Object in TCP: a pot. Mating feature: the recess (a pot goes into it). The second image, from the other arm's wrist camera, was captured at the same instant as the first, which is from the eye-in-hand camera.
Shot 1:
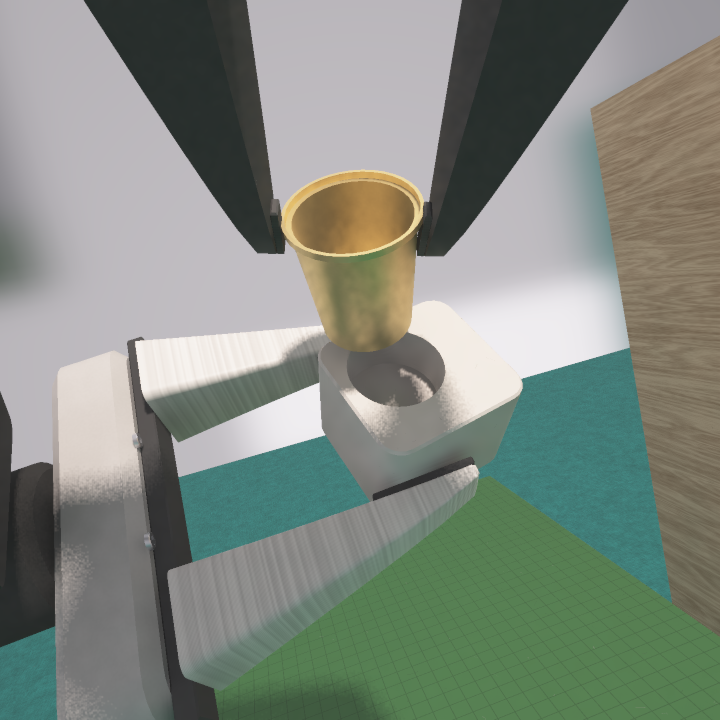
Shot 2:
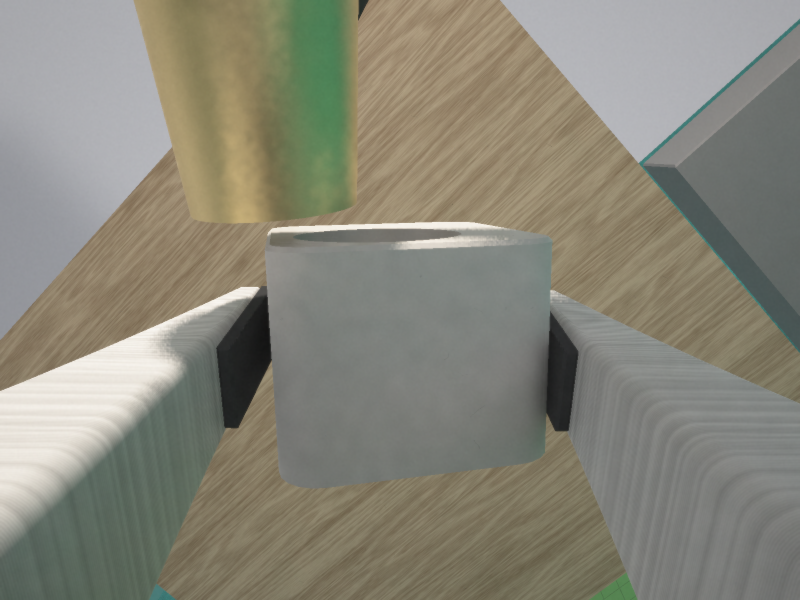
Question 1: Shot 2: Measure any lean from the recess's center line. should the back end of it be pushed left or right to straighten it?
right

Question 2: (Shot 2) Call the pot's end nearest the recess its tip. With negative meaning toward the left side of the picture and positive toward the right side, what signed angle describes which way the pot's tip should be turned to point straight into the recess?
-3°

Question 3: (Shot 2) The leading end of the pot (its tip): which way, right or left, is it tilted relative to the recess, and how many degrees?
Right, 3°

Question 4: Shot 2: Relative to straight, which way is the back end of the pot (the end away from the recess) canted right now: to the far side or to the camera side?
Camera side

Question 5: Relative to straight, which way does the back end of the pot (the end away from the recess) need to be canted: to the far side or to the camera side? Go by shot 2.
Far side

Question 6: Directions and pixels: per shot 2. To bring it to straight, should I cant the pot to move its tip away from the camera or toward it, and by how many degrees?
Tip toward the camera, 7°

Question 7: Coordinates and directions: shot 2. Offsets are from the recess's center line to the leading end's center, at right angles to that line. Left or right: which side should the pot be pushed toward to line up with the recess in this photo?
right

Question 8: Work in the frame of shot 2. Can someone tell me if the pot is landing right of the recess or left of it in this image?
It's landing left of it.

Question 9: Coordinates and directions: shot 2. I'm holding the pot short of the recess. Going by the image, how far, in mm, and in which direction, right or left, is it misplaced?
18 mm, left

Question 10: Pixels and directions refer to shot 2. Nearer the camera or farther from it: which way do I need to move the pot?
Farther from it.

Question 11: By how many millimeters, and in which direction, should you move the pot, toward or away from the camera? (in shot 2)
1 mm away from the camera

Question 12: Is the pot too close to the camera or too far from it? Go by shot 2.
Too close
